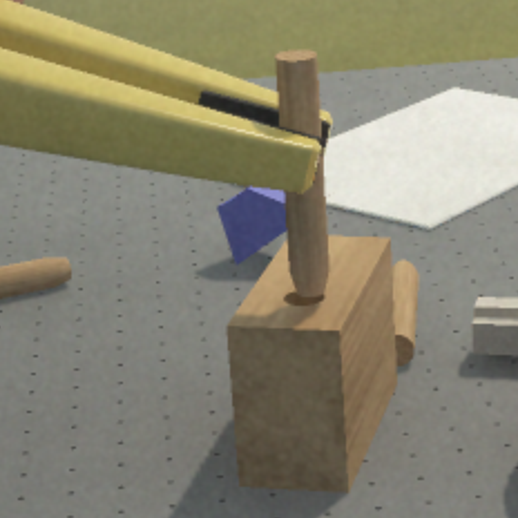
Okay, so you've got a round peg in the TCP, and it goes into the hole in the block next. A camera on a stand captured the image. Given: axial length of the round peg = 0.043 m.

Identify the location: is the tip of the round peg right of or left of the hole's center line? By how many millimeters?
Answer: right, 1.2 mm
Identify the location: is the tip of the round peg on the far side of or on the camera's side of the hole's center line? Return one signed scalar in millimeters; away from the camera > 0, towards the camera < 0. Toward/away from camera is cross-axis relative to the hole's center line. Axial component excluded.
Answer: -2.5
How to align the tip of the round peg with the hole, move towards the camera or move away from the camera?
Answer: away
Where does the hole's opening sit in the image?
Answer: (304, 297)
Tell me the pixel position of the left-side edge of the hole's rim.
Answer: (283, 299)
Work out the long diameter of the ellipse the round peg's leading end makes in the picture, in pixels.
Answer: 28 px
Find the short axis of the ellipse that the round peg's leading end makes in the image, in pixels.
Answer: 11 px
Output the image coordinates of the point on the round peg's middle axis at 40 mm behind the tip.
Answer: (297, 70)
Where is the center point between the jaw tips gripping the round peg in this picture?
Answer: (321, 153)
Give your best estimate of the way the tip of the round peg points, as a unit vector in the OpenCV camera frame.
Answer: [0.04, 0.94, 0.33]
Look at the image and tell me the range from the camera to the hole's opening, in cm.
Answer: 31.6 cm
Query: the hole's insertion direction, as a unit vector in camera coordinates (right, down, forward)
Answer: [0.04, 0.94, 0.33]
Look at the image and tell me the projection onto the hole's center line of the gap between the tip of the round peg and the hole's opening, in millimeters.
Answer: 2.1 mm
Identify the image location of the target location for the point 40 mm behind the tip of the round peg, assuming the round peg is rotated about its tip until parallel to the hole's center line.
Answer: (297, 70)
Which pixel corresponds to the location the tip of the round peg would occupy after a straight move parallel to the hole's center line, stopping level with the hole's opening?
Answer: (311, 302)
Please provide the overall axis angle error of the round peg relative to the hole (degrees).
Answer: 0°
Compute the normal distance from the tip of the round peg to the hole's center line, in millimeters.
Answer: 2.7 mm
